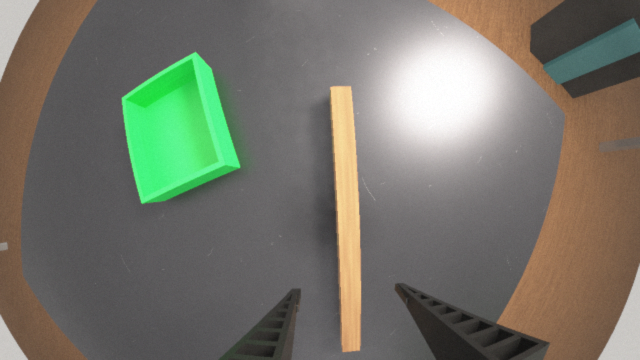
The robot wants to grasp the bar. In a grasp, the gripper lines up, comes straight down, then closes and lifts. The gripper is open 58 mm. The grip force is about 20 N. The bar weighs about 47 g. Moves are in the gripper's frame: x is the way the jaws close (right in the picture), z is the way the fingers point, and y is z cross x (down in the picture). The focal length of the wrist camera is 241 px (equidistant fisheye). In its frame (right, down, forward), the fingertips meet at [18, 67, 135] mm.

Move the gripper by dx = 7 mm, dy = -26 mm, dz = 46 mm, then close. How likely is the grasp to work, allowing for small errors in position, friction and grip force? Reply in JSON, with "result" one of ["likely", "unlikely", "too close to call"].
{"result": "too close to call"}

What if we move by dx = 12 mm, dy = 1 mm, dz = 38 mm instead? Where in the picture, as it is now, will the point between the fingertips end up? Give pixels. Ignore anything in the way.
[357, 269]

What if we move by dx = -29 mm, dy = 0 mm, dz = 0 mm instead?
[300, 291]
